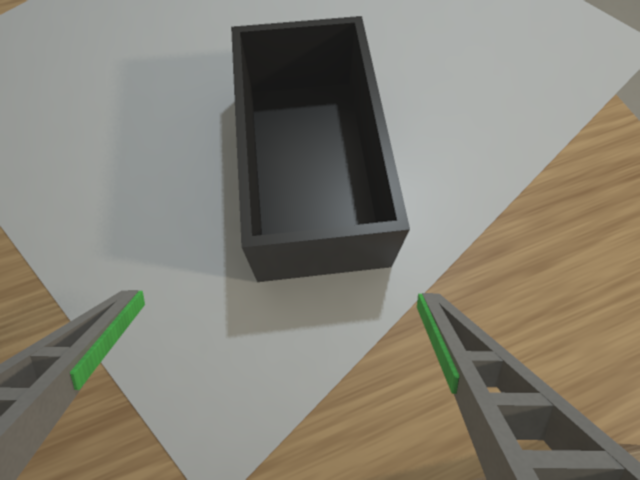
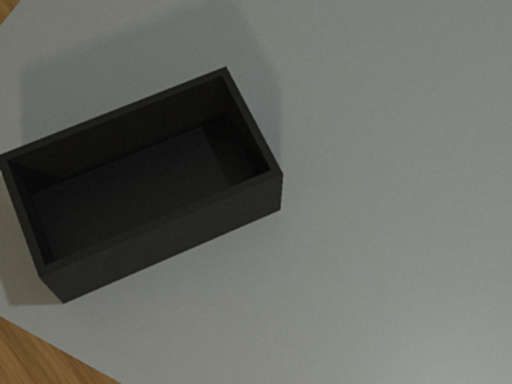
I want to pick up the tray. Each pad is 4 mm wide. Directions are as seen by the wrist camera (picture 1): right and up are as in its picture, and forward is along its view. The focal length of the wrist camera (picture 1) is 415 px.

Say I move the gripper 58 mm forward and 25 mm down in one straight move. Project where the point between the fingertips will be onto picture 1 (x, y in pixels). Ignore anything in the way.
(294, 341)

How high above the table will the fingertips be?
15 mm

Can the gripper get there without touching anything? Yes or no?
Yes

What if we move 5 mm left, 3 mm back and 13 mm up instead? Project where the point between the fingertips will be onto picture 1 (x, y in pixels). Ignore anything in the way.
(257, 247)

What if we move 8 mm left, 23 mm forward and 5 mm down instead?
(263, 303)

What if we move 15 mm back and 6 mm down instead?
(274, 336)

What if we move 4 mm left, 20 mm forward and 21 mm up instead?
(273, 219)
